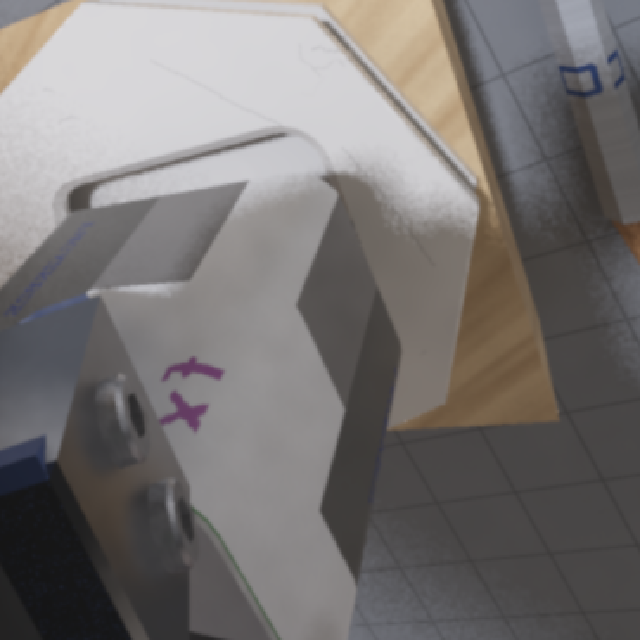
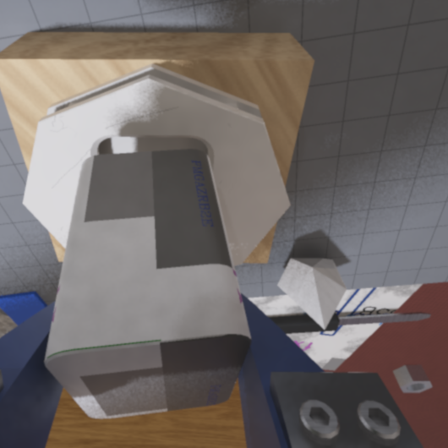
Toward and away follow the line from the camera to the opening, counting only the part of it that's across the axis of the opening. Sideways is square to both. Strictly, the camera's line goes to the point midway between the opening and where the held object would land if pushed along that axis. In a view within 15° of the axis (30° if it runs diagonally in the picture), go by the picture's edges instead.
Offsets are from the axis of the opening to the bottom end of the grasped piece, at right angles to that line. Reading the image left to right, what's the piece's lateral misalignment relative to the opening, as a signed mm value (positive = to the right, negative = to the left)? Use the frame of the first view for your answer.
+4.8 mm

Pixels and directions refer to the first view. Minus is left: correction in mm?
-4.8 mm

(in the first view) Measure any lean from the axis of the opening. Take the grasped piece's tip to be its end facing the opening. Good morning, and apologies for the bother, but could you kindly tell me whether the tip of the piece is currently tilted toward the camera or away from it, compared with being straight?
Toward

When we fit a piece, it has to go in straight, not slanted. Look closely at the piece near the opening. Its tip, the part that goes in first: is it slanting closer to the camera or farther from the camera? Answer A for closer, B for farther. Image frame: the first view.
A

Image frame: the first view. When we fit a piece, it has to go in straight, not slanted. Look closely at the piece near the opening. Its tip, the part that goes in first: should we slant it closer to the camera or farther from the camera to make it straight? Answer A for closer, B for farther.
B

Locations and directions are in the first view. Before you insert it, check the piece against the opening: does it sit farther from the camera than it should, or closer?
Closer

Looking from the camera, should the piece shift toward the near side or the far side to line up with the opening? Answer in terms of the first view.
Far side
